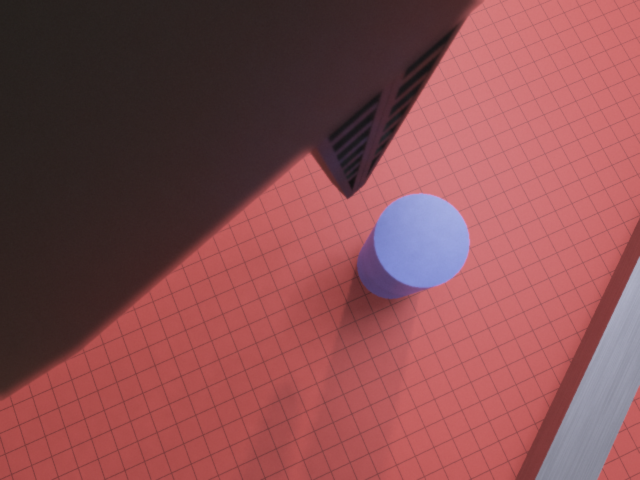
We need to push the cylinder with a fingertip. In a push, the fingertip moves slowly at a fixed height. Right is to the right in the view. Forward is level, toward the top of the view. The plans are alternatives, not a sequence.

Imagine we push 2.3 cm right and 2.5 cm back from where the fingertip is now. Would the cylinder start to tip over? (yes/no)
yes

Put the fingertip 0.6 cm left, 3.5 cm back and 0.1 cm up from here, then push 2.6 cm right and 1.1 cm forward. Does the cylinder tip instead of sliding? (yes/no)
yes

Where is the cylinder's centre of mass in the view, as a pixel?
(403, 254)

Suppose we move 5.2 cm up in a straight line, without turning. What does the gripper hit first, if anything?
Nothing

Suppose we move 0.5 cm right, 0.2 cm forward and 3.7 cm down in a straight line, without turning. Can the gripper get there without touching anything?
Yes
